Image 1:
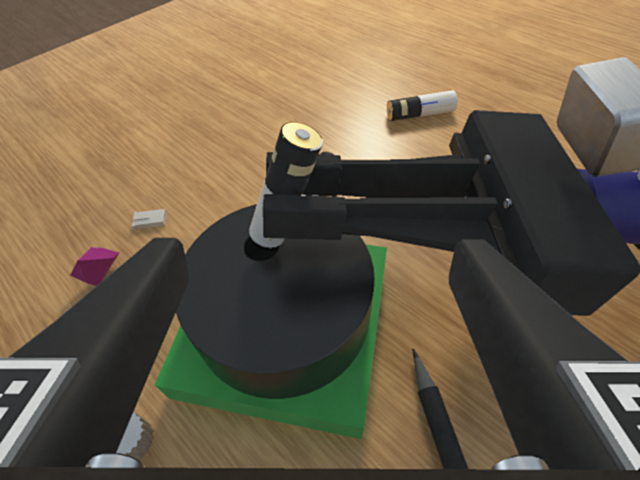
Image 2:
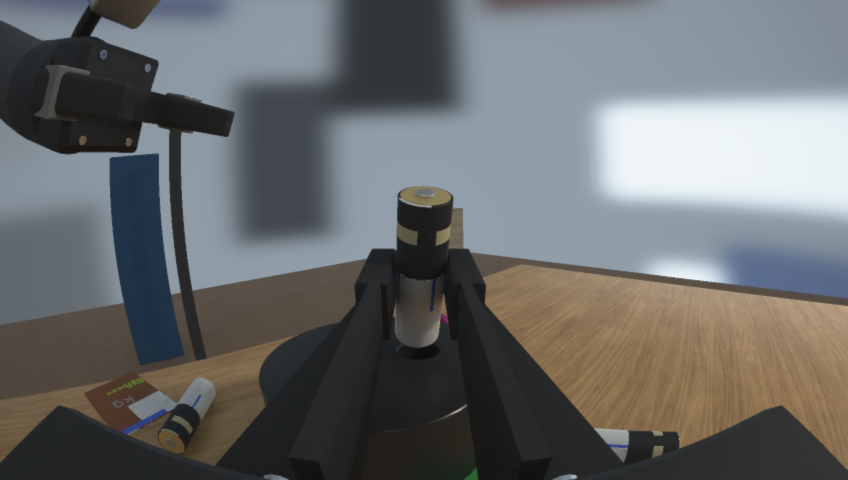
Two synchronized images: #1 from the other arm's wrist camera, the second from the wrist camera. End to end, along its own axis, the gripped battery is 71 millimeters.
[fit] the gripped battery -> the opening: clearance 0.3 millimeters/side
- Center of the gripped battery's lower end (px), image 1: [266, 233]
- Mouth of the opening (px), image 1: [261, 245]
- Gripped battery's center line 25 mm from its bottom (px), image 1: [277, 203]
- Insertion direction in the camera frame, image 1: [0.04, 0.61, 0.79]
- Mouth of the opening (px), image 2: [418, 349]
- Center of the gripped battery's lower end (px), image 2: [416, 332]
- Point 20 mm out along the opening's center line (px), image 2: [417, 312]
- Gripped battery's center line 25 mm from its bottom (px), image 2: [419, 291]
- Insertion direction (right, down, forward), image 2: [0.03, 0.99, 0.15]
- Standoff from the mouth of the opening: 11.9 mm
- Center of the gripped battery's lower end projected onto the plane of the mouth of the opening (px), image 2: [417, 353]
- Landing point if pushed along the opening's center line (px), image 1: [269, 246]
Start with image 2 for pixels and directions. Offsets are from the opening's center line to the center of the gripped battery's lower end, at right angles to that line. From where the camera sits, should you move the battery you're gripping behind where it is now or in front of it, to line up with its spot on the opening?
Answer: Behind
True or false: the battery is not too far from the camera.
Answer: True
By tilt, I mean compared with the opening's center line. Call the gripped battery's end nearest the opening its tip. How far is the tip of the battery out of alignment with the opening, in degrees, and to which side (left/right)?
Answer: 4 degrees, left
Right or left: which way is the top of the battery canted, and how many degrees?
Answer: Right, 4 degrees
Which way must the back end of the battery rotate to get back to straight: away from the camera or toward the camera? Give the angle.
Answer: Away from the camera, 21°
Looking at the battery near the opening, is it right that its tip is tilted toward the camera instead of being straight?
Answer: No
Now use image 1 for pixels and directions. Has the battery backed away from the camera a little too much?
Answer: No
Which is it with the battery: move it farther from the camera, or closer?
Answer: Move it farther from the camera, 1.5 mm.
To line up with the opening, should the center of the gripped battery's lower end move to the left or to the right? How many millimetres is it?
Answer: 4.9 mm left
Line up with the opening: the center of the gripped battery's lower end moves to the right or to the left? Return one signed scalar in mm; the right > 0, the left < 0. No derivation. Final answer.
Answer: -4.9
